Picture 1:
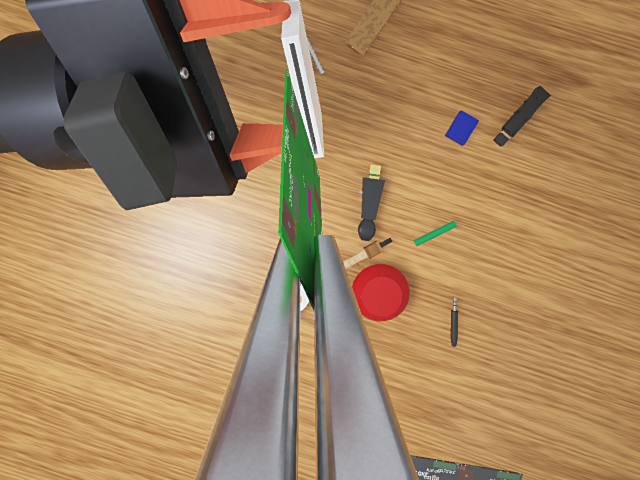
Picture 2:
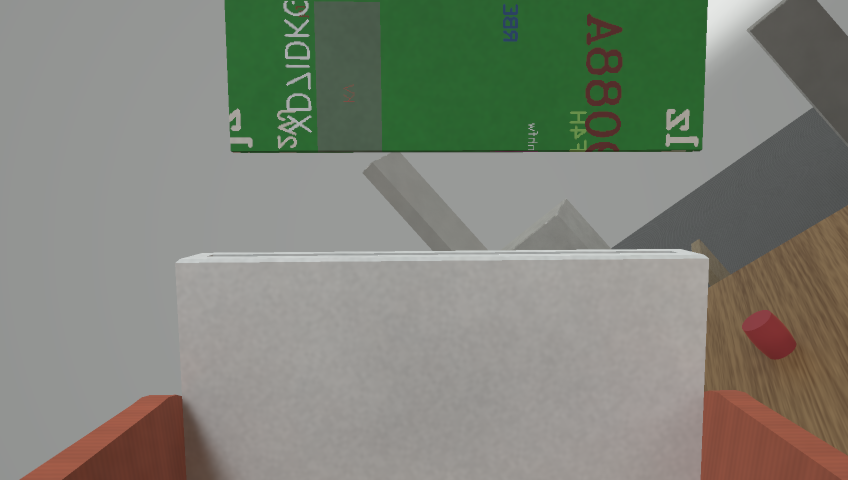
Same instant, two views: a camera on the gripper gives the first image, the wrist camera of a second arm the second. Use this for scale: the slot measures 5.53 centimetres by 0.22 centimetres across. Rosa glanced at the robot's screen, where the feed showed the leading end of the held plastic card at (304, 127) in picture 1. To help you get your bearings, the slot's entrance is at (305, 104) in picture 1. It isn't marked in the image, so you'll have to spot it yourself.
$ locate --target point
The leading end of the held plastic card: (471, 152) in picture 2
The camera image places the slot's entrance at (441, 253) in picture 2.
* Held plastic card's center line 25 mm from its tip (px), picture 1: (304, 163)
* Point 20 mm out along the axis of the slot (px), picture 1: (305, 130)
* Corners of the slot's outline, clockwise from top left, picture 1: (289, 44), (294, 43), (318, 153), (314, 154)
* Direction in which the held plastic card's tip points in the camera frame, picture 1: [-0.03, -0.75, 0.66]
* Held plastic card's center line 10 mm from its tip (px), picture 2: (471, 62)
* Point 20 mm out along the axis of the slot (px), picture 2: (440, 81)
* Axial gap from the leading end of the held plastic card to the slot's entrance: 12 mm
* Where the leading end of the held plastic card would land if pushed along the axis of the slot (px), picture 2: (471, 254)
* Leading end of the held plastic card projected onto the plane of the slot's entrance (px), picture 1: (304, 112)
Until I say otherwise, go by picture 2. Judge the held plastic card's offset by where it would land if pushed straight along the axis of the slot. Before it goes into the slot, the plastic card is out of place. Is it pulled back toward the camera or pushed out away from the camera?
Pulled back
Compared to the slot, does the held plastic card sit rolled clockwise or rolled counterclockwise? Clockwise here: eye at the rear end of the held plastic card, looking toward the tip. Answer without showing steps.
Counterclockwise
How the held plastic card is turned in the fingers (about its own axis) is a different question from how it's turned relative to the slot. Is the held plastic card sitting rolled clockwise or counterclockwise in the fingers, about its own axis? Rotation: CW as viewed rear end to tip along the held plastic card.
Counterclockwise
